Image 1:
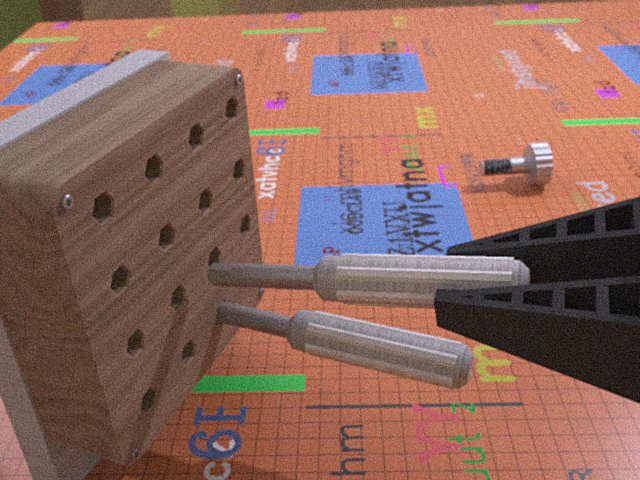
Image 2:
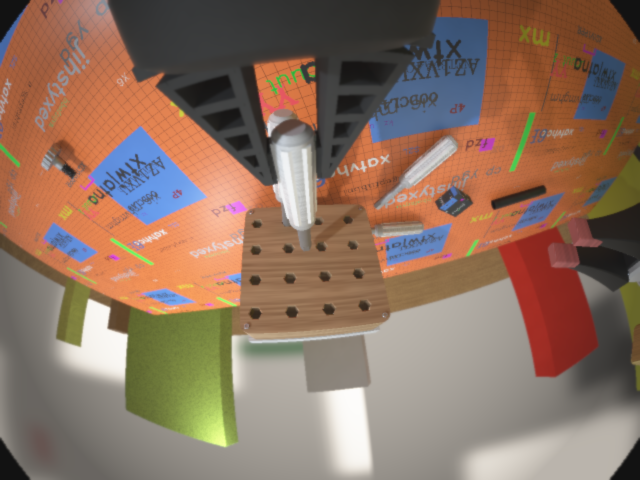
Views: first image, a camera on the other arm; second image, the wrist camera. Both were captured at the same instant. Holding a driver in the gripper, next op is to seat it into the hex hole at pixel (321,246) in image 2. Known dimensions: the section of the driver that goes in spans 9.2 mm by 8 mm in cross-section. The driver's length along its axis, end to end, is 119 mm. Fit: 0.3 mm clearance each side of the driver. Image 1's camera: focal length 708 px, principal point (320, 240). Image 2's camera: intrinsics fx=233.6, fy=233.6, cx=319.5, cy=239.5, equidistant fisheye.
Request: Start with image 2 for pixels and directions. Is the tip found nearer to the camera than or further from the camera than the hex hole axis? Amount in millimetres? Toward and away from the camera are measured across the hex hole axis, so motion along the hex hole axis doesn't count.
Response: Nearer, 6.2 mm
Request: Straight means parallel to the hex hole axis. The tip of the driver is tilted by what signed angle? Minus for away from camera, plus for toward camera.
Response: -8°
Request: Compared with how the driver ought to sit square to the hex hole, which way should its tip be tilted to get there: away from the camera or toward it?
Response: Toward it
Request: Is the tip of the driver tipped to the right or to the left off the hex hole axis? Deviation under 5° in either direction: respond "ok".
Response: ok
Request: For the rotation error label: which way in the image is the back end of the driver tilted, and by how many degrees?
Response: Left, 3°
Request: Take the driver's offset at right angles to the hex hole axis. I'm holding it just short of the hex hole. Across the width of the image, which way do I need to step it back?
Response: To the right.
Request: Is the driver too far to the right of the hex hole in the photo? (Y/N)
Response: N
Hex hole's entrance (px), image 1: (178, 298)
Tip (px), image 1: (212, 274)
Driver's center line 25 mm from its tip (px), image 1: (270, 276)
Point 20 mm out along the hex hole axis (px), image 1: (224, 308)
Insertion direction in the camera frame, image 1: [-0.93, -0.17, 0.34]
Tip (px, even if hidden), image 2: (306, 246)
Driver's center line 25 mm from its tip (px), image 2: (304, 233)
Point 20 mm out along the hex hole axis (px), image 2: (323, 233)
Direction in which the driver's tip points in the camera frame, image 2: [0.00, 0.41, 0.91]
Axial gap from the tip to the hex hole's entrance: 7.5 mm
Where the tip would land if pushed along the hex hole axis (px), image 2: (305, 251)
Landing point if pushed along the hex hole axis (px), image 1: (195, 270)
